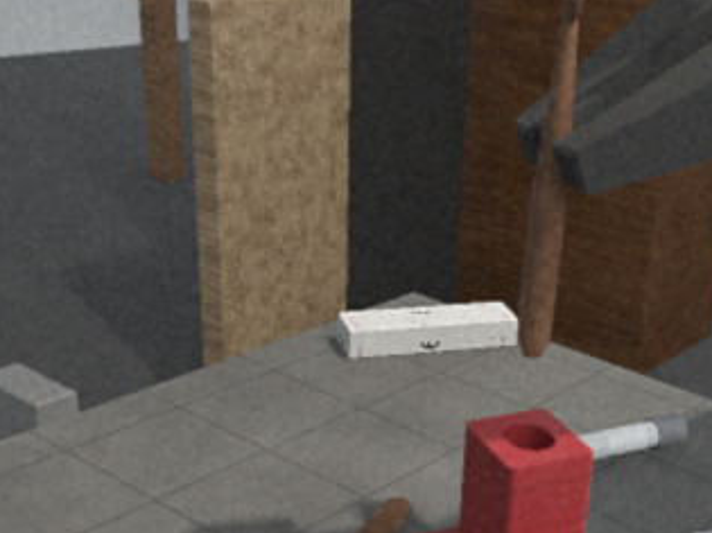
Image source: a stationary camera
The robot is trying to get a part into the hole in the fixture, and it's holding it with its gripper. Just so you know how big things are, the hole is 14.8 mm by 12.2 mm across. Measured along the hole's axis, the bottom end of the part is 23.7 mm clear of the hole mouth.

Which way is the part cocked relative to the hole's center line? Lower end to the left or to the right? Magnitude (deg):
1° left
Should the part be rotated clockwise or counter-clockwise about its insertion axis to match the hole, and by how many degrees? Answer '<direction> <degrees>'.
counter-clockwise 26
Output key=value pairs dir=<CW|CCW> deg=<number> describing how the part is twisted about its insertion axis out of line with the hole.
dir=CW deg=26
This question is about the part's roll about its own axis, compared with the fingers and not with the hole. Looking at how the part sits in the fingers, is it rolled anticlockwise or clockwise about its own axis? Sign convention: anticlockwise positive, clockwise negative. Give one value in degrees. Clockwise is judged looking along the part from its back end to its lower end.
-26
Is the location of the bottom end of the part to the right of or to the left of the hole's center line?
Left
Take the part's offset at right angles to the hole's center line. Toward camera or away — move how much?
2.3 mm away from the camera.
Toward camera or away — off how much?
2.3 mm toward the camera.
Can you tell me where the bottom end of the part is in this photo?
(531, 353)
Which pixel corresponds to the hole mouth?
(528, 436)
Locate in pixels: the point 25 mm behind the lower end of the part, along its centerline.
(542, 253)
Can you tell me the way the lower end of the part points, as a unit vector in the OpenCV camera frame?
[-0.12, 0.89, 0.43]
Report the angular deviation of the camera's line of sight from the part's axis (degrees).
67
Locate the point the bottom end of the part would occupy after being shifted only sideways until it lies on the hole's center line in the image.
(536, 349)
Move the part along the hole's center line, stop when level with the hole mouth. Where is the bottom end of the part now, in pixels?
(523, 440)
